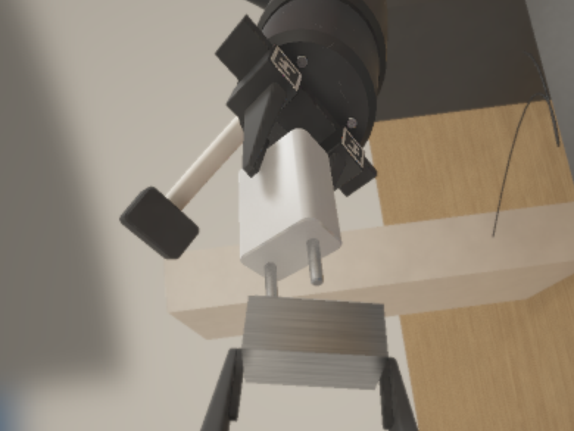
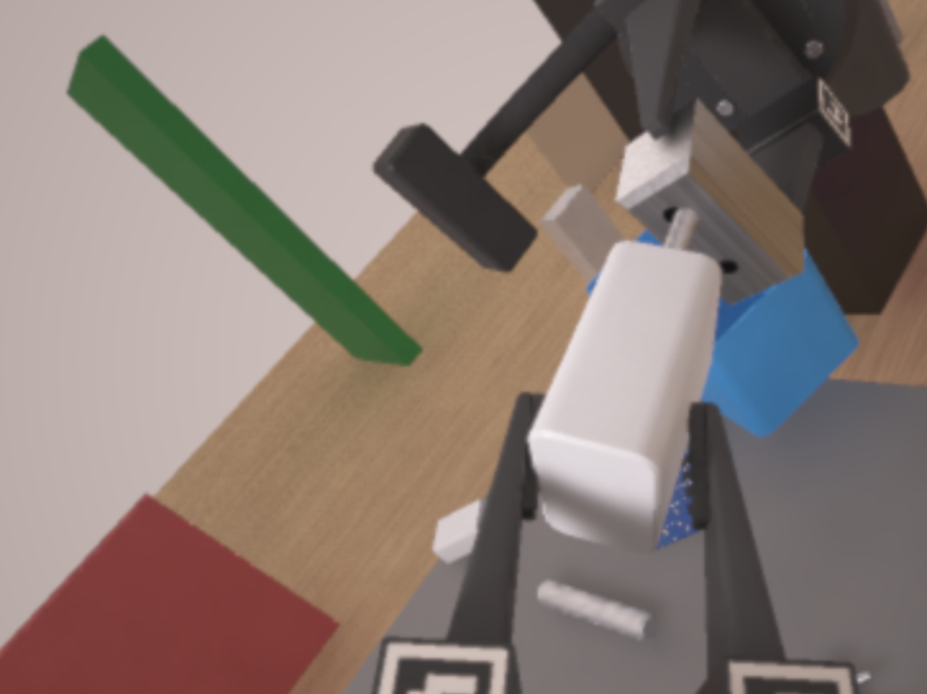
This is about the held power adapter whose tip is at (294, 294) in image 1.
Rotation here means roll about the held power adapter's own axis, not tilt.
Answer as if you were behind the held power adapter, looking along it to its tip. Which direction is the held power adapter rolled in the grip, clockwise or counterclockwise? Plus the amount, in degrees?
6 degrees counterclockwise
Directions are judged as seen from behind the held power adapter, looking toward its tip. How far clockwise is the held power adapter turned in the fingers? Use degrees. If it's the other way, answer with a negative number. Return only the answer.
-6
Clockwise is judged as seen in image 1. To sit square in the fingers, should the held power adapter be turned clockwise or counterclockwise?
Counterclockwise
